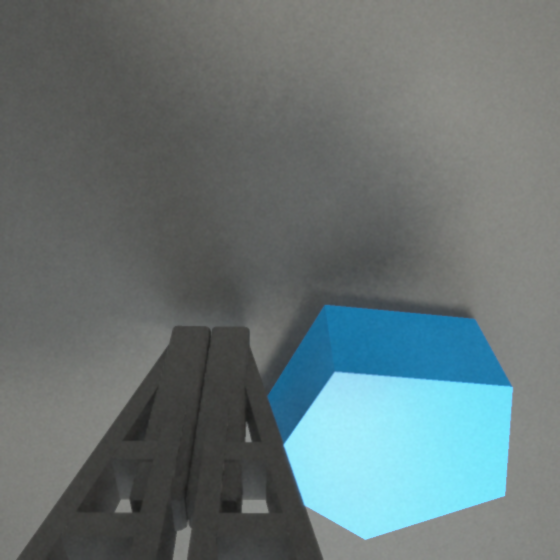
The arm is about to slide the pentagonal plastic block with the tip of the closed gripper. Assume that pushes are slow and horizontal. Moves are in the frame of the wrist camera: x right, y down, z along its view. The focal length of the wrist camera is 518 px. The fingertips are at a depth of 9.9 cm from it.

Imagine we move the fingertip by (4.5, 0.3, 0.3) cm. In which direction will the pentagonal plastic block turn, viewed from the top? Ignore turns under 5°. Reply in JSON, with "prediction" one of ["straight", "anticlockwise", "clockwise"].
{"prediction": "clockwise"}

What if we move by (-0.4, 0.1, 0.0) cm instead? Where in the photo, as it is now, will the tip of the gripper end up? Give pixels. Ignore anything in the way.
(191, 343)

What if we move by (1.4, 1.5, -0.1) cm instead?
(285, 420)

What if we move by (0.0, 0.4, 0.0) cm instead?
(212, 362)

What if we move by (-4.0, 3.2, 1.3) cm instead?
(34, 479)

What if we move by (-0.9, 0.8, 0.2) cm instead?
(169, 379)
